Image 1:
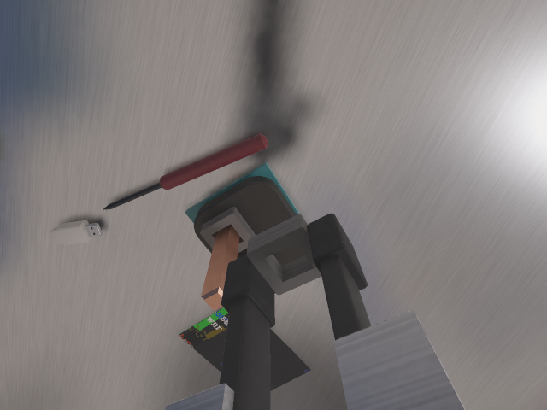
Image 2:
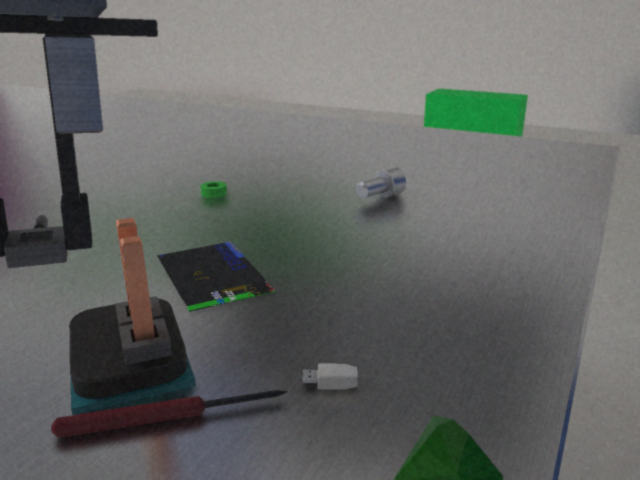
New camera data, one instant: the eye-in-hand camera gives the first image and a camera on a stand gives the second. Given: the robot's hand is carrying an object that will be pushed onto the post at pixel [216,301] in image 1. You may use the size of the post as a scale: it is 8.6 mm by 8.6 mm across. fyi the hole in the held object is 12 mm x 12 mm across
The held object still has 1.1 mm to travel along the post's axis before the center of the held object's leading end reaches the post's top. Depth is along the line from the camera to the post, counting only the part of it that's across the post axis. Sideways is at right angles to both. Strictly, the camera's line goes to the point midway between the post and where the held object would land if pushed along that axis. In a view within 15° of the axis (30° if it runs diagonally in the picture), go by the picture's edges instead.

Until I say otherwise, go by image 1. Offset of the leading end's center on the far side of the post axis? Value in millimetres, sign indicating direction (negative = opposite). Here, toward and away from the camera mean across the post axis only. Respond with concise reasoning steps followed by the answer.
Image 1: leading end at (288, 247), post at (216, 301)
Image 2: leading end at (39, 256), post at (130, 239)
Let g be the gap along the axis, d the offset away from image 1's camera, and s the offset to the right in image 1
s ≈ 25.6 mm
In image 1 it looks -21.3 mm out along the axis: 0.66 g + 0.74 d - 0.11 s = -21.3
In image 2 it looks -2.0 mm out along the axis: 0.93 g + 0.31 d + 0.2 s = -2.0
Solving: g = 1.0 mm, d = -25.8 mm
=> -25.8
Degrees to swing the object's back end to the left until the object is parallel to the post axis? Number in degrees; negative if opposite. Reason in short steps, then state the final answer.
Leading end at (288, 247)
10 mm back along its center line: (289, 266)
If it were straight, that would be at (290, 264)
The difference has a component of 0.5 px to the left
At about 3.05 px/mm, that's 0.5 / 3.05 = 0.2 mm
Its back end leans asin(0.2 / 10) = 1° that way, so its leading end points to the right
=> -1
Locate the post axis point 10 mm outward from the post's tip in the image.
(212, 320)
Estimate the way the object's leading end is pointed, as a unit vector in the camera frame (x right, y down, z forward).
[-0.01, -0.47, 0.88]
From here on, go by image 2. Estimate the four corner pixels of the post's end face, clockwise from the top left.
(122, 238), (137, 235), (138, 241), (123, 243)
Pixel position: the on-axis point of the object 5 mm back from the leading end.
(37, 244)
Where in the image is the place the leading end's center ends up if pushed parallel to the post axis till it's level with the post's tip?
(39, 258)
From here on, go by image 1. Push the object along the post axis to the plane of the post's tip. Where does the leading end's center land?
(287, 246)
